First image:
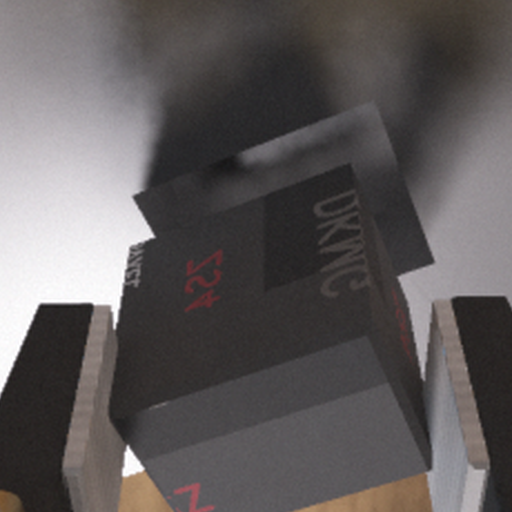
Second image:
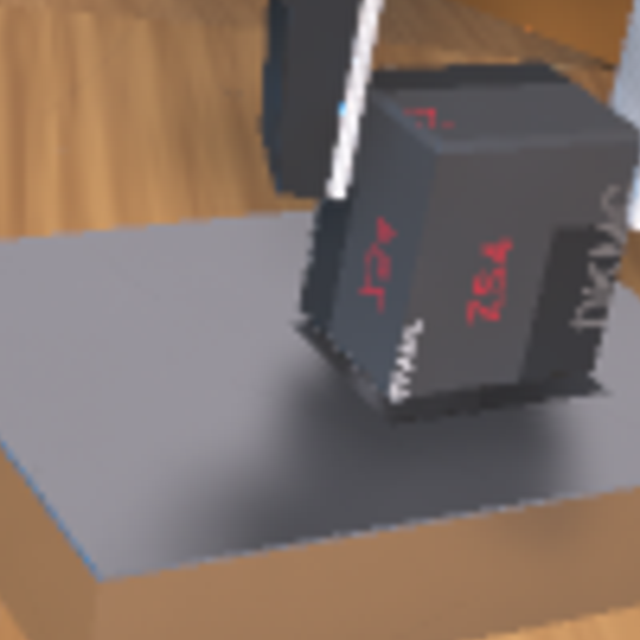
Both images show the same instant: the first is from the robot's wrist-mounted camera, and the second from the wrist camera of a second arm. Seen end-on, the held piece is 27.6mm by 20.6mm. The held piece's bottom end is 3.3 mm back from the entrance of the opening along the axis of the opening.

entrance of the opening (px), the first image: (287, 230)
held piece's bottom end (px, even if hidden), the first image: (271, 270)
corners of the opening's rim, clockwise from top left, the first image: (130, 195), (374, 100), (435, 263), (214, 339)
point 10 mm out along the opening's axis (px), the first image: (289, 277)
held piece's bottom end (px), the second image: (444, 345)
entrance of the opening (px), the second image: (450, 357)
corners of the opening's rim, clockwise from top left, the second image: (290, 322), (503, 298), (610, 392), (390, 424)
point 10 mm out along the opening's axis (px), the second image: (467, 281)
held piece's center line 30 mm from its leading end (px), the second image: (495, 106)
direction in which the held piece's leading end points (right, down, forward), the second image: [-0.16, 0.82, 0.55]
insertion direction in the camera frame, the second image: [-0.16, 0.82, 0.55]
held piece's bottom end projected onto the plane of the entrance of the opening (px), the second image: (439, 371)
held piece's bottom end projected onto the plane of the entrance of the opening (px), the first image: (271, 255)

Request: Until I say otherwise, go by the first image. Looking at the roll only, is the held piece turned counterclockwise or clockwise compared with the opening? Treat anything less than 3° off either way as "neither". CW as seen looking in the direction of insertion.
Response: neither

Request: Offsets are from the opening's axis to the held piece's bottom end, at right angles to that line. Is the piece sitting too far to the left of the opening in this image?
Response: Yes

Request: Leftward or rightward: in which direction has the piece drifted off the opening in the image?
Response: Leftward

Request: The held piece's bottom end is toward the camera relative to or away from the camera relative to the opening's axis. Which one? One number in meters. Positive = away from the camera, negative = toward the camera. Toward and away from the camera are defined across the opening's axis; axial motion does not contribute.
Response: +0.003

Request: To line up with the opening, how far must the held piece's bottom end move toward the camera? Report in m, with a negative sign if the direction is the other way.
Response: +0.003

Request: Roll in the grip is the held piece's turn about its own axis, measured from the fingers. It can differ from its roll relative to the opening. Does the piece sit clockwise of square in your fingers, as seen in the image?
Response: No

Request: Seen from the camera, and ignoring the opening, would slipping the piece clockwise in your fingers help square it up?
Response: Yes
